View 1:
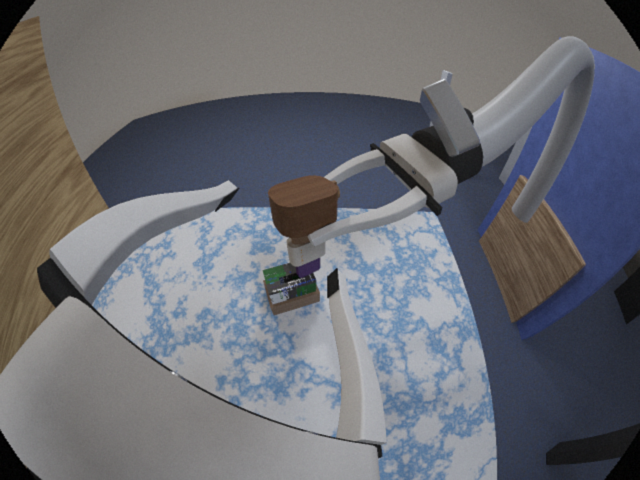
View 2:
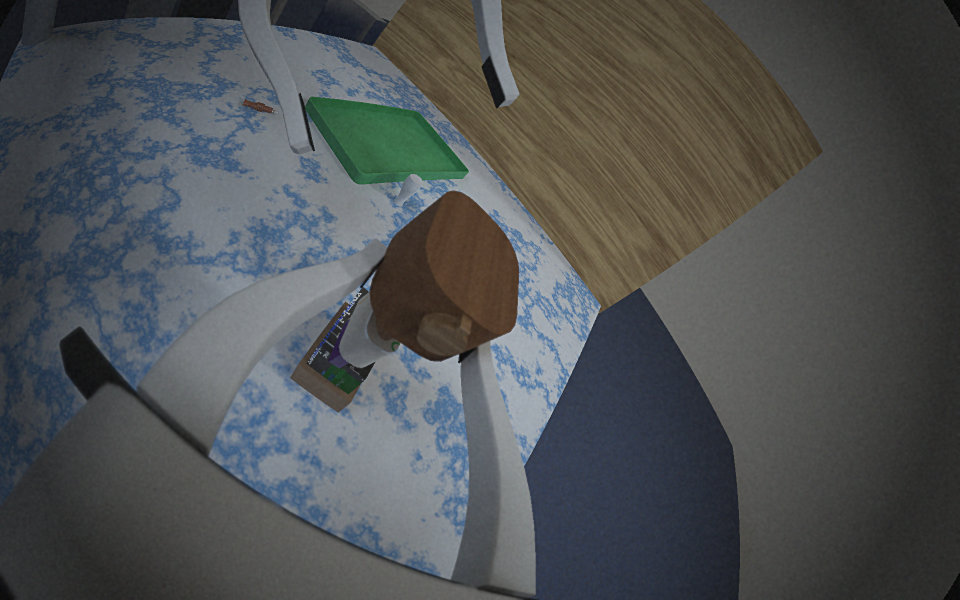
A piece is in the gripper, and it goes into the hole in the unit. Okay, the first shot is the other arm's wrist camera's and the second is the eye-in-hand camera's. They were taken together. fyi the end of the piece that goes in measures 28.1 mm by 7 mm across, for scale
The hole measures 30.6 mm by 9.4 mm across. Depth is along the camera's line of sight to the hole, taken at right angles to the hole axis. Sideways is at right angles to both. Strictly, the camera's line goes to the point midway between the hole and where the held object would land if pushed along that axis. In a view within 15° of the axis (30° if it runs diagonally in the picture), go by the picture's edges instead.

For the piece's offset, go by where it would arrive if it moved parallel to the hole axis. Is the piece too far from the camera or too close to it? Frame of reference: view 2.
Too close to the camera, by 20 mm.

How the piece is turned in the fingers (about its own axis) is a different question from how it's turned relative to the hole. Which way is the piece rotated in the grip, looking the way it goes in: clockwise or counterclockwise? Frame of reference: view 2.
counterclockwise

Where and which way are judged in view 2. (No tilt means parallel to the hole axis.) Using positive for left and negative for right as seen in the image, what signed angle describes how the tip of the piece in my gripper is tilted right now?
9.1°

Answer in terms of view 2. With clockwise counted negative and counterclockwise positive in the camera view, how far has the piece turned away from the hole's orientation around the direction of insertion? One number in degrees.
+10.1°

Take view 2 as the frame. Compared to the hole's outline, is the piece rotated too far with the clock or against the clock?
against

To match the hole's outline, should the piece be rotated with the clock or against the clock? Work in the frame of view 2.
with
